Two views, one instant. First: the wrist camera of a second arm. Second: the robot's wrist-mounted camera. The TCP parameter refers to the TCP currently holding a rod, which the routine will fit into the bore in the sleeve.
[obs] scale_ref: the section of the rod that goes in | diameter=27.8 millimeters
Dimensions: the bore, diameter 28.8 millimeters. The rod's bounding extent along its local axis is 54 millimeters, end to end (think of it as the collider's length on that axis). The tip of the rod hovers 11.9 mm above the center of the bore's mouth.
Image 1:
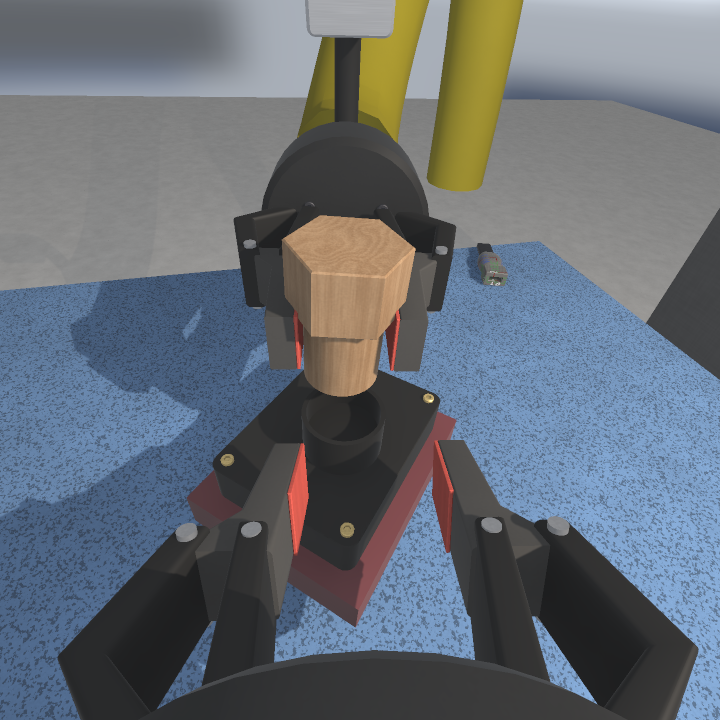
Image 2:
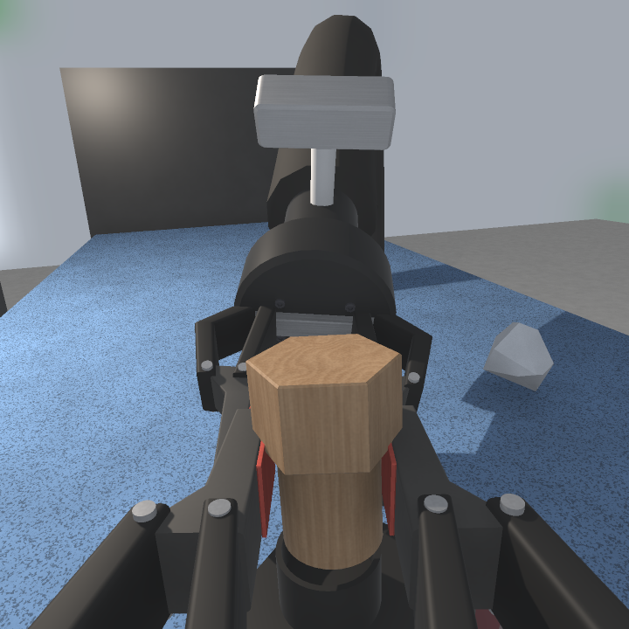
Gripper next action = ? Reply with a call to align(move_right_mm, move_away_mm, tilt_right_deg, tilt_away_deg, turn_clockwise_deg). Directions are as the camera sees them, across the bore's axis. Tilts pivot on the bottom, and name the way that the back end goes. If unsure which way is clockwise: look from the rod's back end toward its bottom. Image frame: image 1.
align(1.9, -8.9, -1, 2, 0)
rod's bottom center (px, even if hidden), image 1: [340, 372]
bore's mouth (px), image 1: [343, 410]
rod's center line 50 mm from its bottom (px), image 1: [348, 255]
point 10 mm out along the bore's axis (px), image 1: [344, 393]
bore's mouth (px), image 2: [328, 546]
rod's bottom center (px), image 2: [333, 536]
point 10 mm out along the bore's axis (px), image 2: [327, 519]
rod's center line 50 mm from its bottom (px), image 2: [323, 372]
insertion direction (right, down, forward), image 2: [0.04, 0.95, 0.31]
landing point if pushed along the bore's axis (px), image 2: [334, 569]
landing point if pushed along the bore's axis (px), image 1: [339, 393]

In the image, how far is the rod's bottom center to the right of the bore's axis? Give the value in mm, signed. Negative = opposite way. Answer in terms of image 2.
1.6
